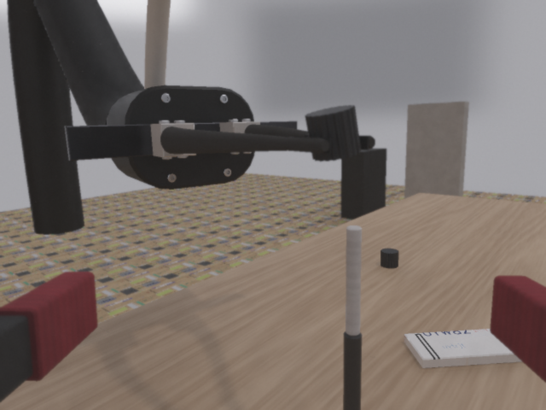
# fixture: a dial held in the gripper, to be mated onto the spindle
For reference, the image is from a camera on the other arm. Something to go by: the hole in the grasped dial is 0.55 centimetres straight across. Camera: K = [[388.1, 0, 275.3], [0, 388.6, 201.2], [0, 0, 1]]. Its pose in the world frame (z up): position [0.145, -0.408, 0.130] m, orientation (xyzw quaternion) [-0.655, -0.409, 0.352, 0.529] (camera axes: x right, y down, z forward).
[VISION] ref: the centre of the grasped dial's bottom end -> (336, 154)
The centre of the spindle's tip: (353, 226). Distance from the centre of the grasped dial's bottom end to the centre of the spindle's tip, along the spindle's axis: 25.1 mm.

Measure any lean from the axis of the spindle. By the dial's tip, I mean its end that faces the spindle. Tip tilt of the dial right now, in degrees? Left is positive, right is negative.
-9°
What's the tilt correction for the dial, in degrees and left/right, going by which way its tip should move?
9° left
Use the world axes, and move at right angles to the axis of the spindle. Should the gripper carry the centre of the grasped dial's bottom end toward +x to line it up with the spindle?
Yes
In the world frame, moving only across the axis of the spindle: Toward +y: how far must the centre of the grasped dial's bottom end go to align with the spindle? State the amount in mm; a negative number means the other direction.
6
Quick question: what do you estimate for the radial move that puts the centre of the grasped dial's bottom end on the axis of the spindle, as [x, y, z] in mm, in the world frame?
[1.3, 6.3, 0.0]
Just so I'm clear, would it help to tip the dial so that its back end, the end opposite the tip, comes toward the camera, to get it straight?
No
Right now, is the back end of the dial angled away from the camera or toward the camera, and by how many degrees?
Toward the camera, 9 degrees
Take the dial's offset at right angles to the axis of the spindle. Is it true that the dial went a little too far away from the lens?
No
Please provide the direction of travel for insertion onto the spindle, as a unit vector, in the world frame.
[0.00, 0.00, -1.00]
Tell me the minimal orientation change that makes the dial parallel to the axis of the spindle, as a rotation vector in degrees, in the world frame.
[-12, -3, 0]
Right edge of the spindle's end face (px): (360, 227)
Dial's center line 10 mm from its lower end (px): (331, 124)
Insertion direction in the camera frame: [0.03, 0.98, 0.19]
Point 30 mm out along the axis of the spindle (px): (354, 138)
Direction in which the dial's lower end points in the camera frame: [0.20, 0.93, 0.31]
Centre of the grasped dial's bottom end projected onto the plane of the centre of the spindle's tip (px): (336, 228)
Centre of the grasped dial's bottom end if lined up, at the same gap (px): (354, 153)
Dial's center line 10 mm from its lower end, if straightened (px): (336, 123)
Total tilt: 13°
